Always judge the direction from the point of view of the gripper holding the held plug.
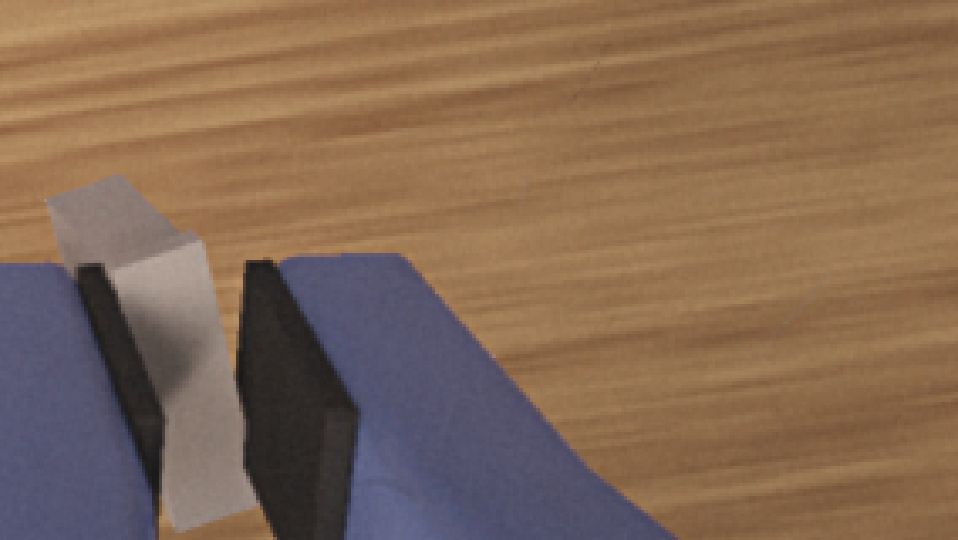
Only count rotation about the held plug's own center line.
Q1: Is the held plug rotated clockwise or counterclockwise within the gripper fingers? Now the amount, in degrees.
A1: counterclockwise, 15°

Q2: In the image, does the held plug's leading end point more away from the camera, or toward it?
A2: away
